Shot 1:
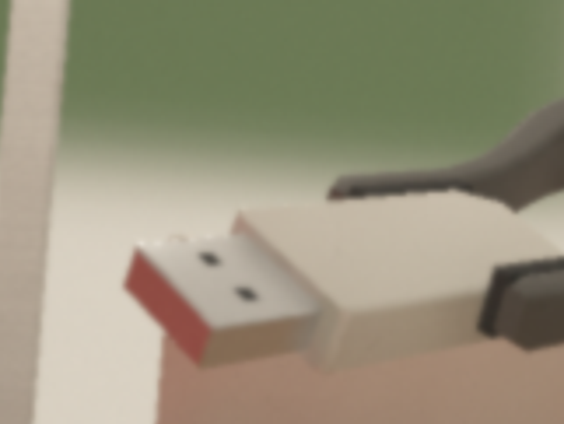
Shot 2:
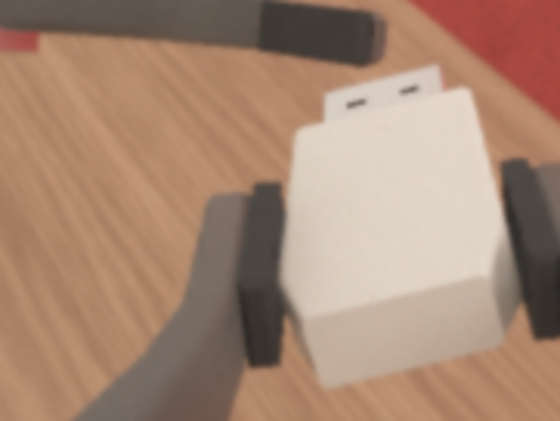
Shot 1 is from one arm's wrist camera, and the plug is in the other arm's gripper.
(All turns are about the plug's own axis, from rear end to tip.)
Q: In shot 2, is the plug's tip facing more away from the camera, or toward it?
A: Away
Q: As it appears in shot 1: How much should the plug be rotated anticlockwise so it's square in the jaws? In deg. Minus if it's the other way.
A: +10
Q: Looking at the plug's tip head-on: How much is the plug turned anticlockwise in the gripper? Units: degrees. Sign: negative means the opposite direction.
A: -10
